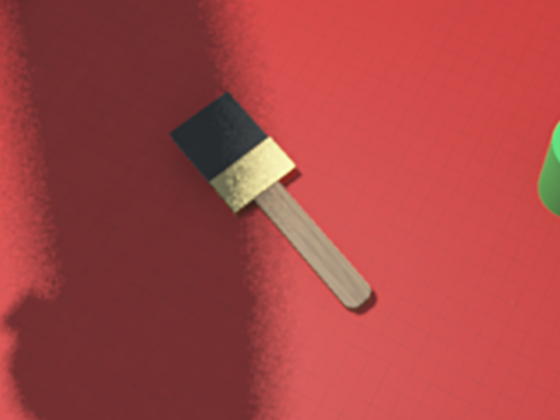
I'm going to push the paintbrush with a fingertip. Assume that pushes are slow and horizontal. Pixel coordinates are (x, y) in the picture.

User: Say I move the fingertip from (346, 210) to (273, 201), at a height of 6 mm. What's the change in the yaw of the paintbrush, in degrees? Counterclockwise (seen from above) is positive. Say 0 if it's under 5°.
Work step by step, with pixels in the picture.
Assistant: In the picture, it goes mostly left.
The center of mass is at (262, 188).
The push's line passes below the center of mass.
Pushing left, below the center of mass, turns it clockwise.
Answer: -11
